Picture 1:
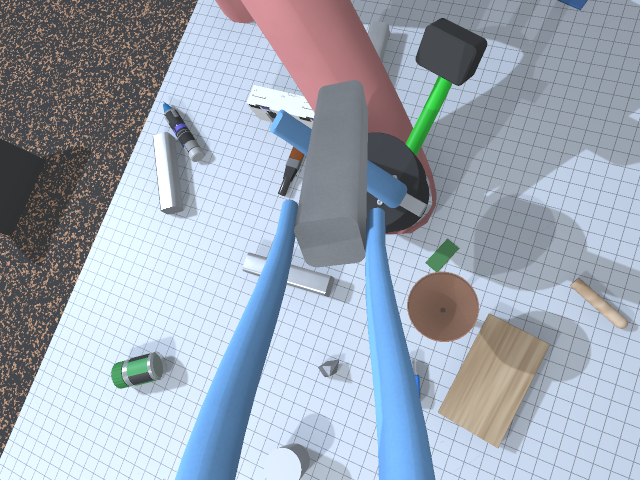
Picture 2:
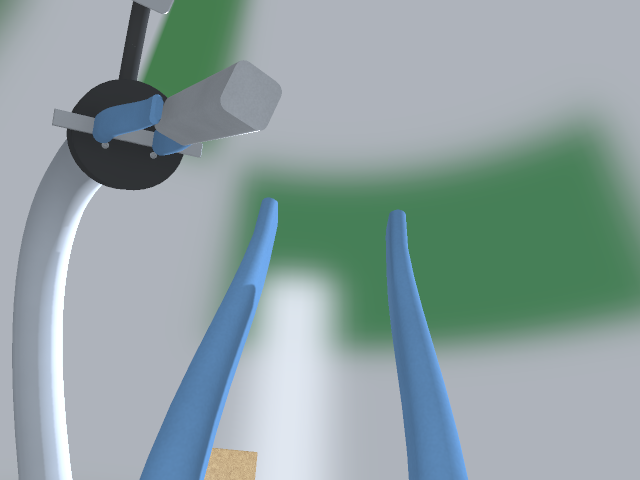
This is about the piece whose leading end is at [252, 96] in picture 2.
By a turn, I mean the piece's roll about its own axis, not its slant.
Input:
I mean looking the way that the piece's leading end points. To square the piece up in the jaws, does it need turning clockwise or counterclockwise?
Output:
Clockwise

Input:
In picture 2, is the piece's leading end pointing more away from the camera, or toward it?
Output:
Toward

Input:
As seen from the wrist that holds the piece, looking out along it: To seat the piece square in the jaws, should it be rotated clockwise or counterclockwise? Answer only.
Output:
Clockwise

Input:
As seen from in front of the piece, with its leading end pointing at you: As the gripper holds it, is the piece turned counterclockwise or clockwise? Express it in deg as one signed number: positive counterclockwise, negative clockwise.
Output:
-17
